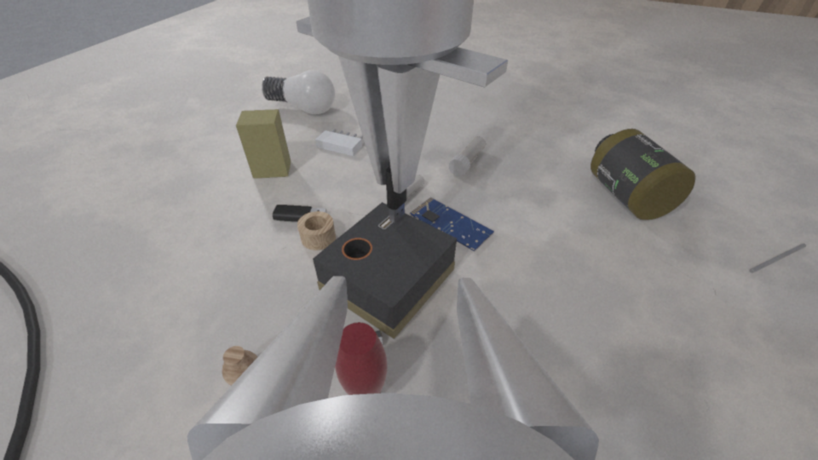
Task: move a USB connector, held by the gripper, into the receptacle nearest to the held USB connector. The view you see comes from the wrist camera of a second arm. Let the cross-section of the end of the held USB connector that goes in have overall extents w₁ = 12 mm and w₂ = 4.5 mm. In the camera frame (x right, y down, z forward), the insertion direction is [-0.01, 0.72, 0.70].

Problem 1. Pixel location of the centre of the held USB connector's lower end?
(397, 217)
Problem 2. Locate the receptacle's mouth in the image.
(387, 222)
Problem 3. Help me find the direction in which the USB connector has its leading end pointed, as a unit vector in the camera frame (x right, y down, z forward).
[-0.01, 0.72, 0.70]
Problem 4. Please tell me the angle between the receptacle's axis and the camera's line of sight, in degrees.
48°
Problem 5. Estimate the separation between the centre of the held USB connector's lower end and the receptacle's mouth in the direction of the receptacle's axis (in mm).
3.7 mm
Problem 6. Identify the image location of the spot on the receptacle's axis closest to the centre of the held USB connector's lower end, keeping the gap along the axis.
(387, 218)
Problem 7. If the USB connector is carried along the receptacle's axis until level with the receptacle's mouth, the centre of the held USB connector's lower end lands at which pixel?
(397, 221)
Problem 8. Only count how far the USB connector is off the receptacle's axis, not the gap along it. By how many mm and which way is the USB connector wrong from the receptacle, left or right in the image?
6.8 mm right
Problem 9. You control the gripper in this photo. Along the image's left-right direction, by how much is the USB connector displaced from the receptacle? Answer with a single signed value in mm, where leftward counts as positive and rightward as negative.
-6.8 mm
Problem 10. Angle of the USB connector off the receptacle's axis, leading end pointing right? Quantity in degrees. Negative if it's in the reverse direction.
0
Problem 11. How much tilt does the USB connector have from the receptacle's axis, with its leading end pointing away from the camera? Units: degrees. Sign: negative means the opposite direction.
0
